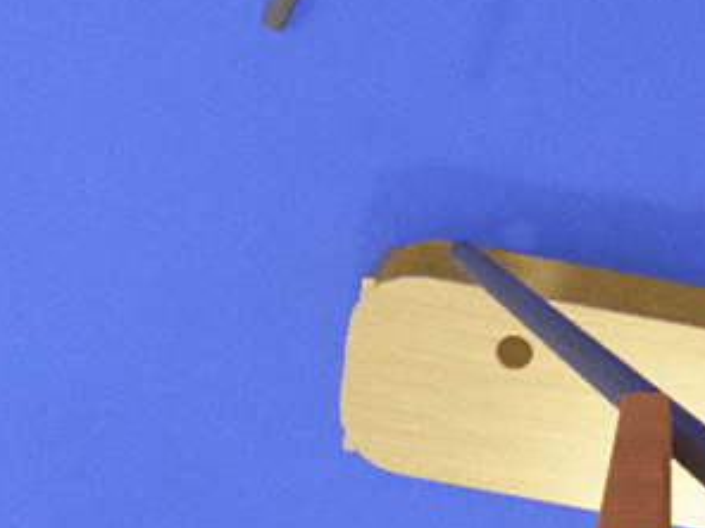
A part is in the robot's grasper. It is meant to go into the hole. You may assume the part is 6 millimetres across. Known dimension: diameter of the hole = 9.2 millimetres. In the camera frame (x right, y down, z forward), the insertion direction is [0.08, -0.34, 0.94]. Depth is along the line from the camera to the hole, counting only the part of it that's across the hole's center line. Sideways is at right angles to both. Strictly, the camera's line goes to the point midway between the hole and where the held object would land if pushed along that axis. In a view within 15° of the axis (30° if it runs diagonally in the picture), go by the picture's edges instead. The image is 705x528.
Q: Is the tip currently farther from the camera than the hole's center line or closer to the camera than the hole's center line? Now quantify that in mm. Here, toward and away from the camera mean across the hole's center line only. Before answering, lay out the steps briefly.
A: Tip at (462, 252), hole at (514, 352)
Gap along the axis ≈ 14.7 mm
Pushed straight in, it lands at (472, 234)
Its miss has a component of 93.0 px closer to the camera
Scale that way ≈ 3.93 px/mm
Offset = 93.0 / 3.93 = 23.7 mm
Answer: Closer, 23.7 mm

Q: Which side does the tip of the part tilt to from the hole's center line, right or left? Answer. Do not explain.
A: Left

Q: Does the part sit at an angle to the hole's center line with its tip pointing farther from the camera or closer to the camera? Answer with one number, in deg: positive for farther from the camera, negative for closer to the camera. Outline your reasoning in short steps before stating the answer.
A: Tip at (462, 252)
50 mm back along its center line: (513, 295)
If it were straight, that would be at (419, 331)
The difference has a component of 62.4 px closer to the camera
At about 4.93 px/mm, that's 62.4 / 4.93 = 12.7 mm
Its tail end leans asin(12.7 / 50) = 15° that way, so its tip points farther from the camera
Answer: 15
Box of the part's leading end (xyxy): [449, 239, 475, 265]
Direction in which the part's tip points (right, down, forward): [-0.28, -0.21, 0.94]
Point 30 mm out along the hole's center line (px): (497, 402)
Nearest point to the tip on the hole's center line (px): (506, 376)
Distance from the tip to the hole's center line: 31.0 mm
